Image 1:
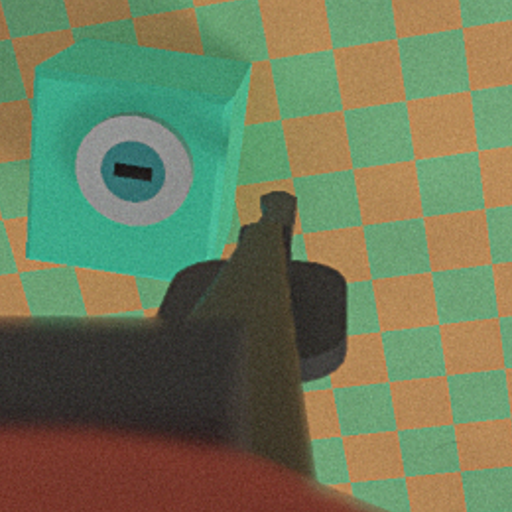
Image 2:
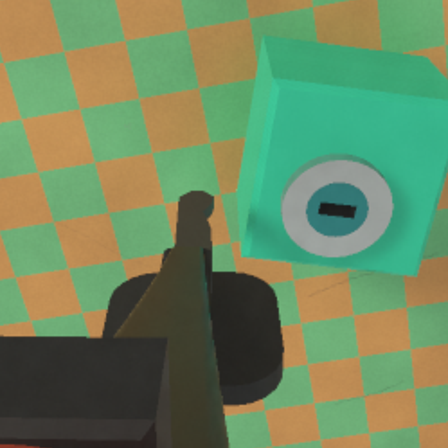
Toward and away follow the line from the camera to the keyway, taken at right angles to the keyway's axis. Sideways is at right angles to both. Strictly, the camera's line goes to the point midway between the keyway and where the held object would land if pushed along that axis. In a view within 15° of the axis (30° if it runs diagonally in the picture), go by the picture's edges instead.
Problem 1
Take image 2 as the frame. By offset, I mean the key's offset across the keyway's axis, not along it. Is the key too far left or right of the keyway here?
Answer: left
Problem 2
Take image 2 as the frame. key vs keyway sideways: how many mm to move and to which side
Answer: 29.7 mm, right
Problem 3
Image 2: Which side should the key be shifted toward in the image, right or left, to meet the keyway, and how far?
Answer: Right, 29.7 mm
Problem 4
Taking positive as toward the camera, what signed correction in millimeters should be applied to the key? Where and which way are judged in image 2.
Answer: -9.0 mm
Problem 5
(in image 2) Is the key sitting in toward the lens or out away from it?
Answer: in
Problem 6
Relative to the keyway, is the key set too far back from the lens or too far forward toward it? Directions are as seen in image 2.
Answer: Too far forward toward the lens, 9.0 mm.
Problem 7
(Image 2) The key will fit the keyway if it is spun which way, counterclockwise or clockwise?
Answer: clockwise
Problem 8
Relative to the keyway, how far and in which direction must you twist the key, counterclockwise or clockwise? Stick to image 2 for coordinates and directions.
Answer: Twist it 8° clockwise.
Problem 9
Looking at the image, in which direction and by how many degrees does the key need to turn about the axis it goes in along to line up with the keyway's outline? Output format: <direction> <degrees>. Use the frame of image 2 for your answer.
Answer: clockwise 8
